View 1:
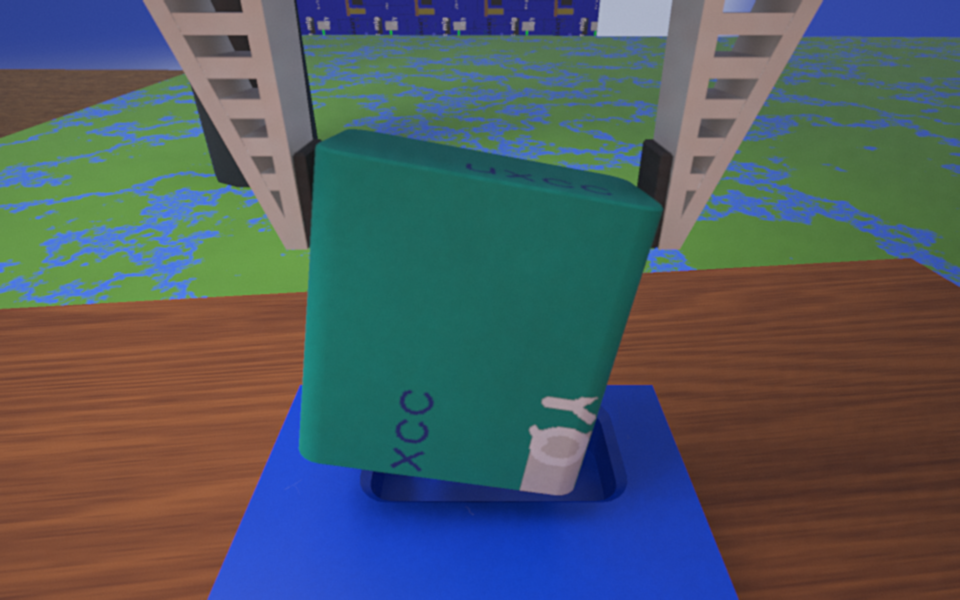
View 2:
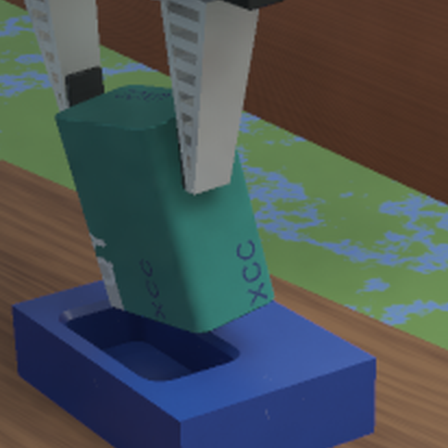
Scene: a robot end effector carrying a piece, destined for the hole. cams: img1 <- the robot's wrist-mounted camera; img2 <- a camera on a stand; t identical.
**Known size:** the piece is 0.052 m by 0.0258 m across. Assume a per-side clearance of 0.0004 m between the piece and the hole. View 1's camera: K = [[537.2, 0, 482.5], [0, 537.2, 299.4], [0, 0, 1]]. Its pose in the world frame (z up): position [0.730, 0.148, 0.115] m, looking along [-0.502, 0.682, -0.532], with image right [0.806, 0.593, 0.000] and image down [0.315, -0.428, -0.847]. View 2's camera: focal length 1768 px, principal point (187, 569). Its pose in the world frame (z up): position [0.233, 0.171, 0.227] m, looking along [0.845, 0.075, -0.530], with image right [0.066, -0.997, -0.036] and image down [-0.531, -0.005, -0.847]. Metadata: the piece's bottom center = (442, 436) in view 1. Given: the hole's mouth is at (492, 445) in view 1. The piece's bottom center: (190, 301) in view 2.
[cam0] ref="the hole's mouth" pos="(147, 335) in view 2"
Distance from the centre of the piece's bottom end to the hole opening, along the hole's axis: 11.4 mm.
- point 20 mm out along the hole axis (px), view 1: (493, 377)
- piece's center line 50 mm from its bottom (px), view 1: (487, 193)
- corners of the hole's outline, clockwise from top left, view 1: (385, 404), (598, 404), (622, 494), (365, 494)
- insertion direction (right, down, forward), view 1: [0.00, 0.85, 0.53]
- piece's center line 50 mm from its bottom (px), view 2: (141, 123)
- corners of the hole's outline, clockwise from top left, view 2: (58, 315), (138, 293), (240, 355), (156, 381)
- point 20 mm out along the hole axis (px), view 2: (143, 267)
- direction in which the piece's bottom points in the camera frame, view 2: [0.26, 0.85, 0.45]
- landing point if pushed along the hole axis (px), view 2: (192, 340)
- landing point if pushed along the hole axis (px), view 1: (444, 474)

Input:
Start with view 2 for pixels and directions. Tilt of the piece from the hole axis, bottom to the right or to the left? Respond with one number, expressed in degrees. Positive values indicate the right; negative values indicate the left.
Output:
13

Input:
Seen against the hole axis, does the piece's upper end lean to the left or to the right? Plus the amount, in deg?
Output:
left, 13 deg

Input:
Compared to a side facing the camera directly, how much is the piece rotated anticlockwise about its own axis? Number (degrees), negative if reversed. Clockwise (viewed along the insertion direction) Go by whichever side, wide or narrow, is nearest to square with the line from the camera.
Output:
27

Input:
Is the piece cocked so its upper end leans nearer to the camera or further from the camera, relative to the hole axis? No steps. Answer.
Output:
further

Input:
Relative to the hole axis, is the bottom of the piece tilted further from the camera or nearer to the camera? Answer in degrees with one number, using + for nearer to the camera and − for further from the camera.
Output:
4

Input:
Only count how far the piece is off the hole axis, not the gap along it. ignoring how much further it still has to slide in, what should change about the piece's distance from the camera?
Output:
make it farther

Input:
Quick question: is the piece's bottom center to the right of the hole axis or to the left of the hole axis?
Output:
right

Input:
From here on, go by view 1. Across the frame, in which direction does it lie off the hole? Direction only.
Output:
left

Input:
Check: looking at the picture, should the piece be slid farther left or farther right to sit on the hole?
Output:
Farther right
